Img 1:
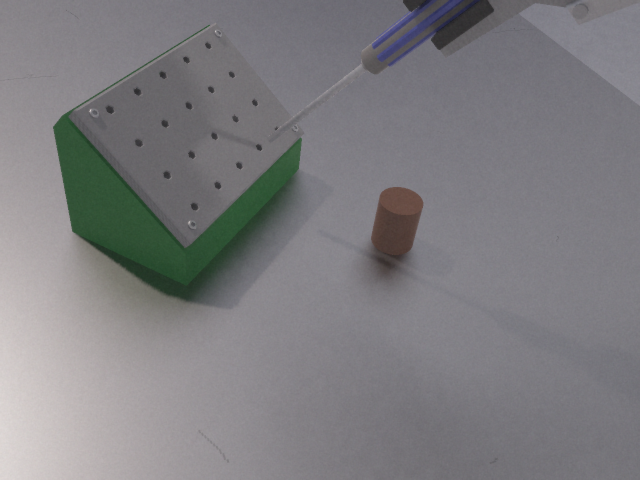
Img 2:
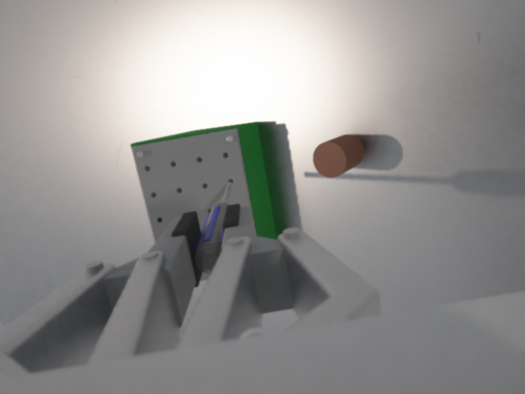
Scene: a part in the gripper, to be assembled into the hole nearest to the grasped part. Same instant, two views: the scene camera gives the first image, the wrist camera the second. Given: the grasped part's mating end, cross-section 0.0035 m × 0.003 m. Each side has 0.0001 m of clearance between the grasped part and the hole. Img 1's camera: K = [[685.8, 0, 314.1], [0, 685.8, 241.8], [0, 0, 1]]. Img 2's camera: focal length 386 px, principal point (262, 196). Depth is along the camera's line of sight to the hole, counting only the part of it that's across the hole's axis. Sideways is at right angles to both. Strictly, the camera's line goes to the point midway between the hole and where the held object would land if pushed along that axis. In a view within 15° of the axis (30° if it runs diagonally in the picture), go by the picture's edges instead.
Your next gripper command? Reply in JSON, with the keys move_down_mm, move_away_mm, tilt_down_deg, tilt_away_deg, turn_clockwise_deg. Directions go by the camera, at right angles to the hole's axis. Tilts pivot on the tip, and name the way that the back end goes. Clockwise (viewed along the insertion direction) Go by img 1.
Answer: {"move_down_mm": 0.0, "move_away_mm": 0.0, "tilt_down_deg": 0, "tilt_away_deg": 0, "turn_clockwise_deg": 0}

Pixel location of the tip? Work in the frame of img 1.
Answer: (269, 139)

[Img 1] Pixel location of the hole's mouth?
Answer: (259, 147)

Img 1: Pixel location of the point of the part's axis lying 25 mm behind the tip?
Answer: (302, 114)

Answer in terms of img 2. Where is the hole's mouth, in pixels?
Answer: (230, 181)

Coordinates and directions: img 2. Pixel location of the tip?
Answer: (230, 184)

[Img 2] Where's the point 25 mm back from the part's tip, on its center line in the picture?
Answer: (227, 192)

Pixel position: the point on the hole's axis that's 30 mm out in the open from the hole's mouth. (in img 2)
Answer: (228, 191)

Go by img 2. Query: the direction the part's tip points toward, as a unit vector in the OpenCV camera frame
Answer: [-0.03, -0.23, 0.97]

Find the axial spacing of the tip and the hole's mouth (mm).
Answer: 8.1

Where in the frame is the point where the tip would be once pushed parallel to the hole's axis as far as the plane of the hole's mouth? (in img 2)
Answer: (230, 181)

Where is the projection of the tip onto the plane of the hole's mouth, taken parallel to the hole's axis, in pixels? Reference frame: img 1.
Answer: (259, 147)
